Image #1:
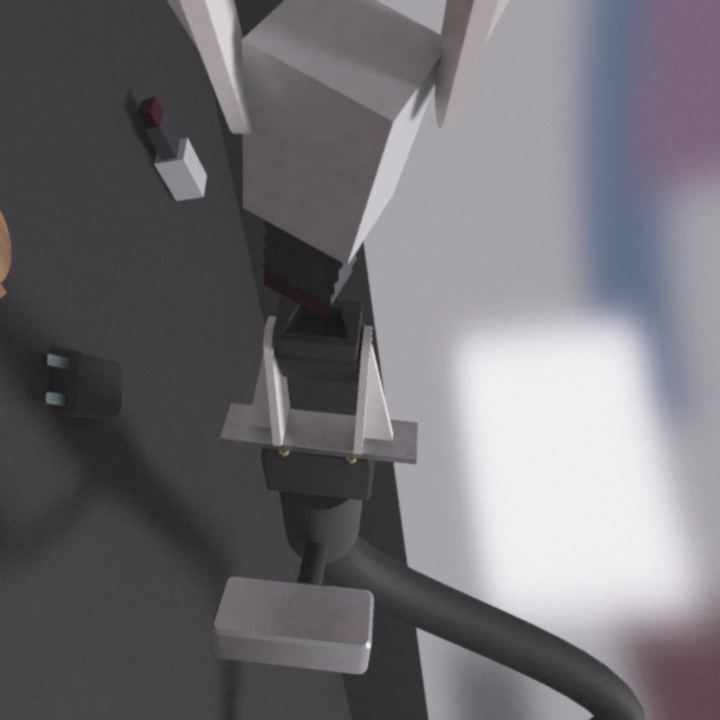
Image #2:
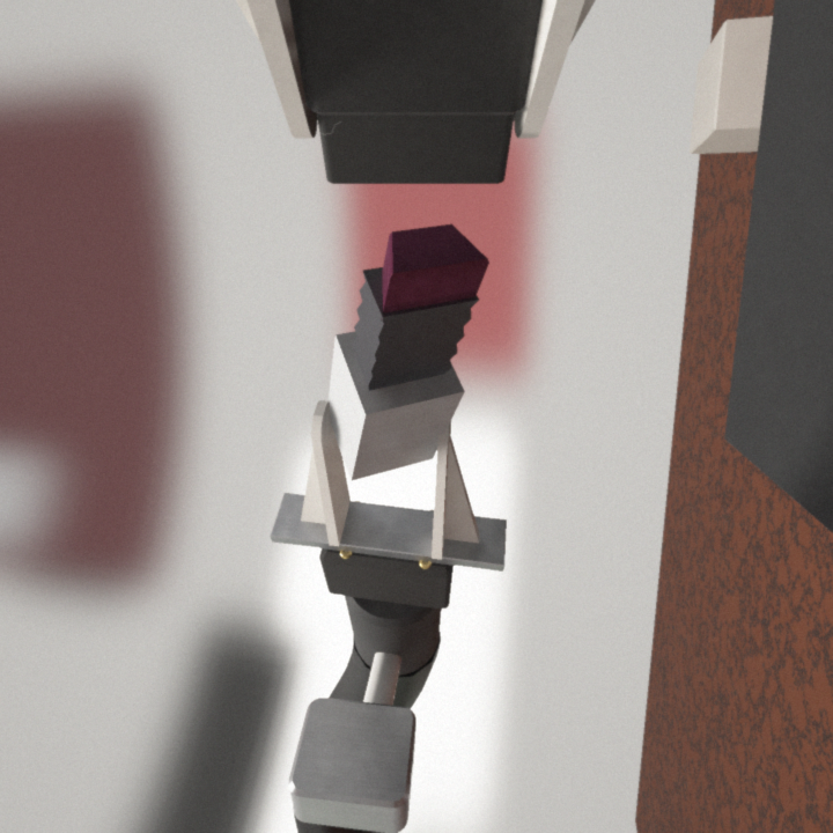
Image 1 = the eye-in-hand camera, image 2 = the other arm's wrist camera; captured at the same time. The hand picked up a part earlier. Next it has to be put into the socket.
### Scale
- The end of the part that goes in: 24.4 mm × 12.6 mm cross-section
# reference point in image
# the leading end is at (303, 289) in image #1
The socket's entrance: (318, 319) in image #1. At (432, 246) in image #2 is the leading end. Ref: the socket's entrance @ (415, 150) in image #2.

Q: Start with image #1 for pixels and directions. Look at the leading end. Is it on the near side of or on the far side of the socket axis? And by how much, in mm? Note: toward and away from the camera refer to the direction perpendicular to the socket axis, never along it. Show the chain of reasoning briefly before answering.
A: Image #1: leading end at (303, 289), socket at (318, 319)
Image #2: leading end at (432, 246), socket at (415, 150)
Let g be the gap along the axis, d the offset away from image #1's camera, and s the offset to the right in image #1
s ≈ -3.9 mm
In image #1 it looks 10.9 mm out along the axis: 0.48 g + 0.88 d + 0.02 s = 10.9
In image #2 it looks 19.8 mm out along the axis: 0.82 g - 0.56 d - 0.14 s = 19.8
Solving: g = 23.3 mm, d = -0.2 mm
Answer: Near side, 0.2 mm

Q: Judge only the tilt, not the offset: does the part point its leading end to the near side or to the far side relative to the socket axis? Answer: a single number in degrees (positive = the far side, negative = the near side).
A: +2

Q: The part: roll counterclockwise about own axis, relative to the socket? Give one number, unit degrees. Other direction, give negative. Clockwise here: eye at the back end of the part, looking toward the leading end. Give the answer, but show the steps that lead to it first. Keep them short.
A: Across its leading end, its midline runs from (275, 274) to (331, 304)
Matched to the socket, that would run from (271, 283) to (334, 295)
So it's rolled about 21° clockwise
Answer: -21
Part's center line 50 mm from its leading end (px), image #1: (323, 190)
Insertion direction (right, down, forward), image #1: [-0.02, 0.42, 0.91]
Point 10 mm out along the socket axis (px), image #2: (415, 193)
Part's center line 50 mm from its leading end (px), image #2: (397, 370)
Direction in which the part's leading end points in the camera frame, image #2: [0.18, -0.51, -0.84]
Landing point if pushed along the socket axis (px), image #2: (434, 154)
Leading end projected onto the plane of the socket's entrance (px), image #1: (308, 321)

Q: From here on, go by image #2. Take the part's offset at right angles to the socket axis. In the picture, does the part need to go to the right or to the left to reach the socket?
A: It needs to go to the left.
